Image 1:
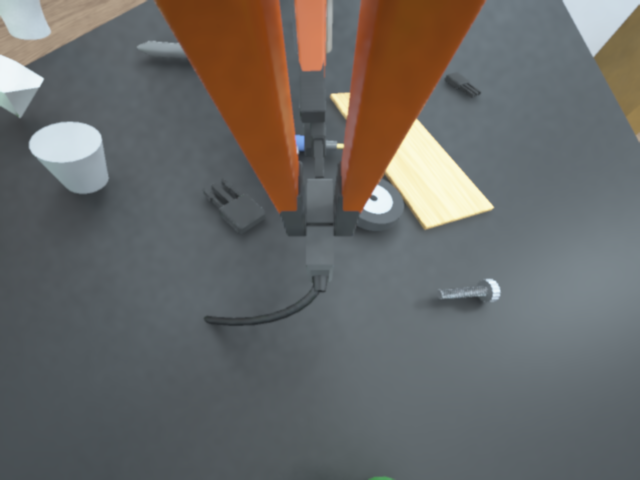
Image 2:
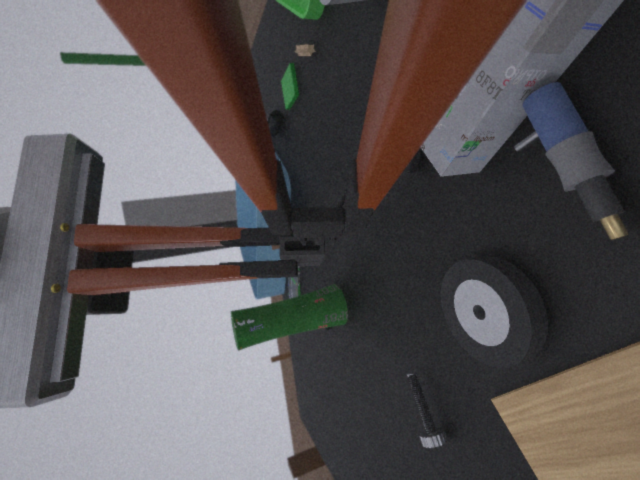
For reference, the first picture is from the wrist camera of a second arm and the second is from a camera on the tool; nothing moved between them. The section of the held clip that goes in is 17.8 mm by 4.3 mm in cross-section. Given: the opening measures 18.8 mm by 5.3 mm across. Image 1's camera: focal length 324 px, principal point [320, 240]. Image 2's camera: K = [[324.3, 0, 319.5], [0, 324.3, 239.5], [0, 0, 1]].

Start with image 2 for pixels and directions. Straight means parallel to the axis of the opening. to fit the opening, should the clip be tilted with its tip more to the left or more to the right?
left

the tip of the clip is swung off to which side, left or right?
right
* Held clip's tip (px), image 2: [318, 241]

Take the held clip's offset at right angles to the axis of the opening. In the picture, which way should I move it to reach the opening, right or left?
left
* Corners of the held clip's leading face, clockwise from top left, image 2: [302, 237], [333, 237], [334, 245], [302, 245]
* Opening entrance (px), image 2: [302, 245]
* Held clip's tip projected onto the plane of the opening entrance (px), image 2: [316, 245]
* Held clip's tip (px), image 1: [319, 184]
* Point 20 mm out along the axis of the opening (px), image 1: [319, 155]
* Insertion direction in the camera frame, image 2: [-0.08, 0.23, 0.97]
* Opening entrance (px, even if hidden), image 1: [319, 192]
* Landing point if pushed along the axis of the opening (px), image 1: [319, 200]

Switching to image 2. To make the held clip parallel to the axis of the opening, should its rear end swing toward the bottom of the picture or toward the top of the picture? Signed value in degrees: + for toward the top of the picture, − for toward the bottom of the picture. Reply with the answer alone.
-2
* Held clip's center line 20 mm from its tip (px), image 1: [318, 148]
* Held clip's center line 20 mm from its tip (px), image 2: [317, 230]

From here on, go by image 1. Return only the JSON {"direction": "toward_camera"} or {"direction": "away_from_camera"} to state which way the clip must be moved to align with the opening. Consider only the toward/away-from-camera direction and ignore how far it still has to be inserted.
{"direction": "toward_camera"}

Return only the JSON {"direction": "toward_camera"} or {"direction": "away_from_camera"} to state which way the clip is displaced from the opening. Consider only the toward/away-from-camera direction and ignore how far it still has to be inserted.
{"direction": "away_from_camera"}
